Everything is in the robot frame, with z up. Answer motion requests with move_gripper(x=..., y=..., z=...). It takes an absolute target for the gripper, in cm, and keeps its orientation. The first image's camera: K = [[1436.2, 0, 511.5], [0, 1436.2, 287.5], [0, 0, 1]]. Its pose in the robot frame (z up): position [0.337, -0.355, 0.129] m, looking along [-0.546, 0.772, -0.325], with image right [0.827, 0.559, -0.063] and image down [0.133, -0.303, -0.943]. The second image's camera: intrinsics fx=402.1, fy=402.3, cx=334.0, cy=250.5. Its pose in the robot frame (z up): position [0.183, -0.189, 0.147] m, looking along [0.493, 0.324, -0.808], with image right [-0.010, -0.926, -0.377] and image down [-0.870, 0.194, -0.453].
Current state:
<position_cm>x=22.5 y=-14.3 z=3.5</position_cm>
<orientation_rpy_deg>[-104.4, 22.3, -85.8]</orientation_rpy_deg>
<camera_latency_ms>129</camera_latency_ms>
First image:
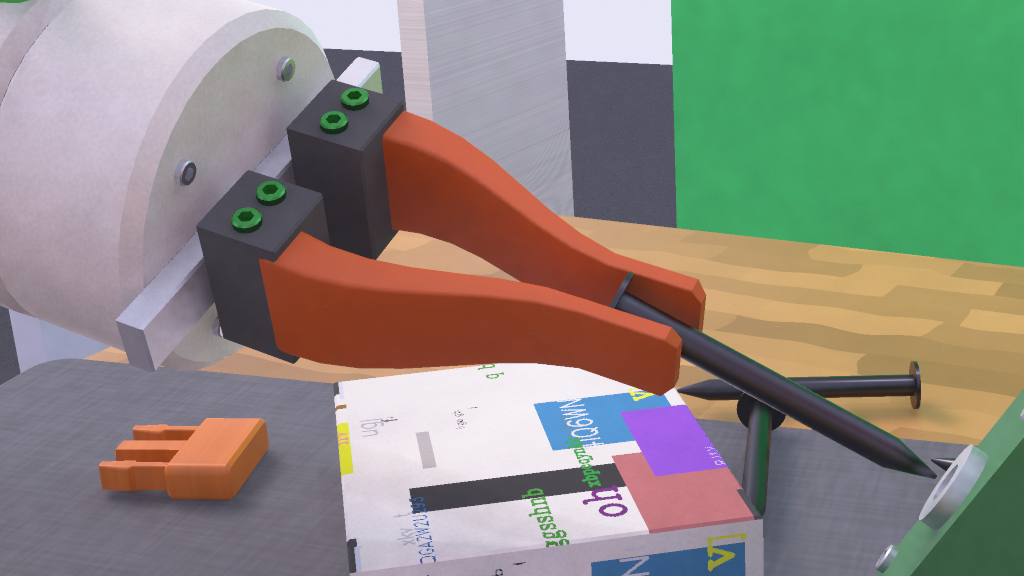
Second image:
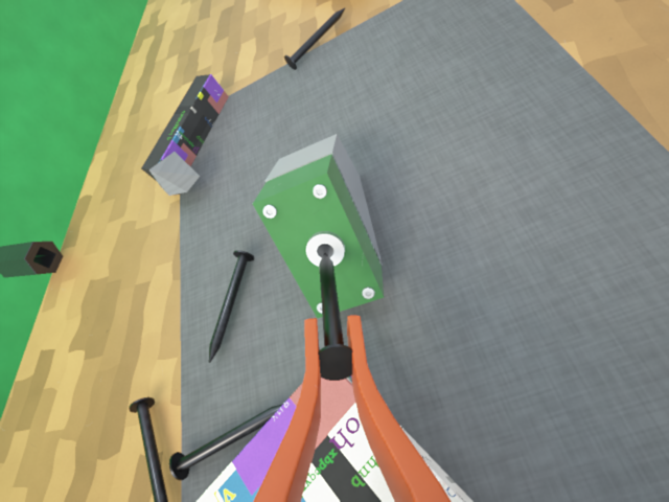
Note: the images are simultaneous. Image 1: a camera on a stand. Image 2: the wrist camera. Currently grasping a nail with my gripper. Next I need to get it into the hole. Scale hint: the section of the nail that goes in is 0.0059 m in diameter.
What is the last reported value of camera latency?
129 ms
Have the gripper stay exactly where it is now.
move_gripper(x=22.5, y=-14.3, z=3.5)
